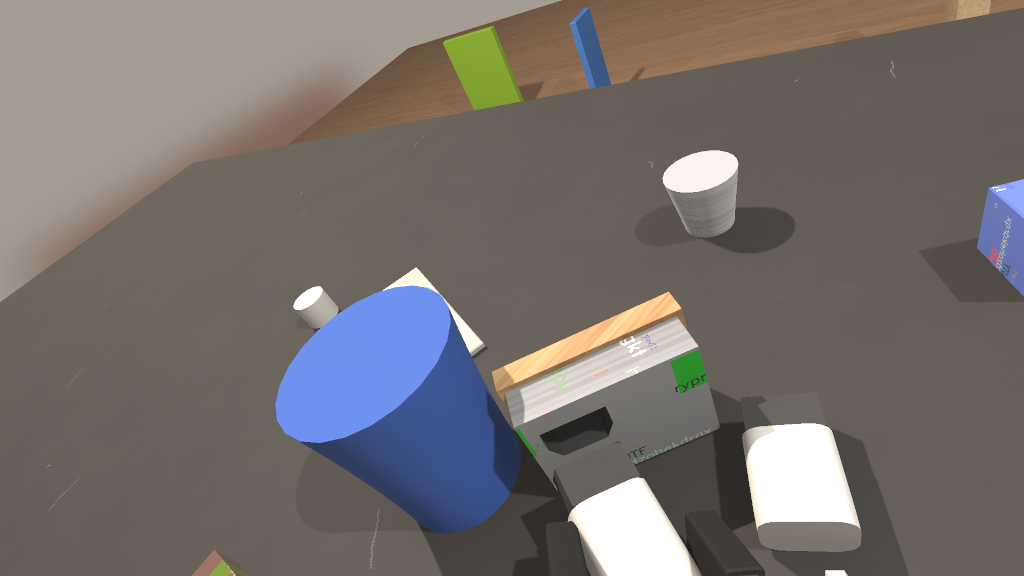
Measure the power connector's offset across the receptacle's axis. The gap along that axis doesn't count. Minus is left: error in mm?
-1.7 mm
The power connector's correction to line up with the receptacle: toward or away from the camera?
Toward
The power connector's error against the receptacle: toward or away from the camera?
Away
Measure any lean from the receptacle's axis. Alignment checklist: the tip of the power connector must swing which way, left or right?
right
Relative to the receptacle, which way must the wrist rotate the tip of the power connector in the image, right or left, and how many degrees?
Right, 8 degrees
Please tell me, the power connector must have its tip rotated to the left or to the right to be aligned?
To the right.
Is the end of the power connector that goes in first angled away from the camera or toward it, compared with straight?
toward
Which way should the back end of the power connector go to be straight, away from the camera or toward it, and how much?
Toward the camera, 15 degrees.
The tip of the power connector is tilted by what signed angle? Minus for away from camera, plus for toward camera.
+15°
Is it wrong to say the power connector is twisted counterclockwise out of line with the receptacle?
Yes
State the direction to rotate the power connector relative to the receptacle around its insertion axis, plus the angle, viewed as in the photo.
counterclockwise, 19°
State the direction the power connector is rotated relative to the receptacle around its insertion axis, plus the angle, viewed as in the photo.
clockwise, 19°
